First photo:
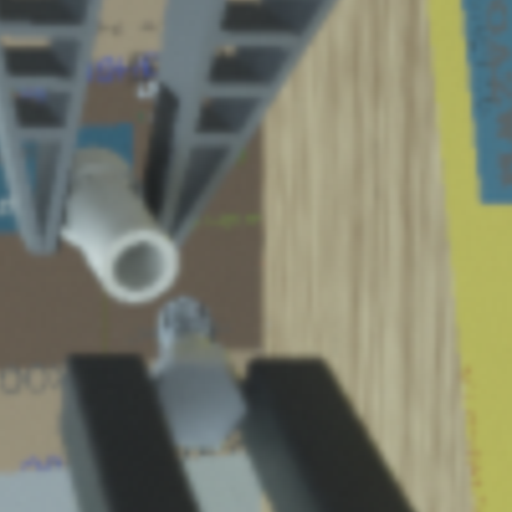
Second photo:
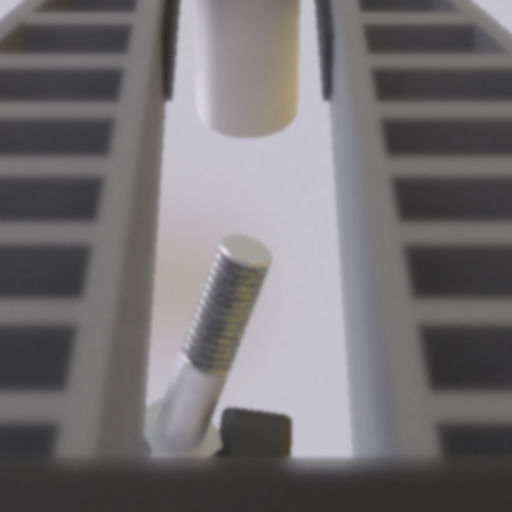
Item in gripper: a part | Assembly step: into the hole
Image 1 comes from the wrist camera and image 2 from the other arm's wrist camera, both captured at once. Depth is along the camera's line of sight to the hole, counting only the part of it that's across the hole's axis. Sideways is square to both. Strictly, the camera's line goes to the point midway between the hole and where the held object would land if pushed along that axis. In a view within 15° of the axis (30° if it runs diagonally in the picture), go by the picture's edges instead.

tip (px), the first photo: [185, 320]
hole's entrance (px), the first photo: [139, 266]
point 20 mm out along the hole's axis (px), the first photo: [191, 344]
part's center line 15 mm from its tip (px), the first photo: [190, 360]
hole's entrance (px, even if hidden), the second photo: [247, 107]
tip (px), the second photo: [247, 249]
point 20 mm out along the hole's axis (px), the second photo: [247, 258]
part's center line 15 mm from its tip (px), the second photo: [204, 363]
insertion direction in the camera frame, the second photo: [0.00, -0.86, -0.51]
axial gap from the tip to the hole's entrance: 17.2 mm
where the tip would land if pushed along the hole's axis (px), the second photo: [246, 117]
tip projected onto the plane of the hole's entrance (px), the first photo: [140, 255]
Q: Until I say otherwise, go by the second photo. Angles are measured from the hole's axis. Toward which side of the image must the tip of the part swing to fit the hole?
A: Left
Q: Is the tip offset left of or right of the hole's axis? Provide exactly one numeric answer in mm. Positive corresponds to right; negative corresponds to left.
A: -0.1
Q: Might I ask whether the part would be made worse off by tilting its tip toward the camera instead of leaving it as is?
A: No
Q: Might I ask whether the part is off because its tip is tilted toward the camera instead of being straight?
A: No
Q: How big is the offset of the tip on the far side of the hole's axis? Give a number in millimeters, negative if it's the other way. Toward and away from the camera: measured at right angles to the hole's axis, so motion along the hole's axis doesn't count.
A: -1.7
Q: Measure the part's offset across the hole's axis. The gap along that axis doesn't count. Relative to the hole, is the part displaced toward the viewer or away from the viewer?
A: Toward the viewer
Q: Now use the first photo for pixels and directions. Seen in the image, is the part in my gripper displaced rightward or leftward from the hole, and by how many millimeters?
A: Rightward, 1.0 mm
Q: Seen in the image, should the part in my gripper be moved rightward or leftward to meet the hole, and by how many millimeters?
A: Leftward, 1.0 mm
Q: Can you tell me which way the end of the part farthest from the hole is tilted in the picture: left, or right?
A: Left
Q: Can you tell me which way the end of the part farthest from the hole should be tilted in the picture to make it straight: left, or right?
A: Right
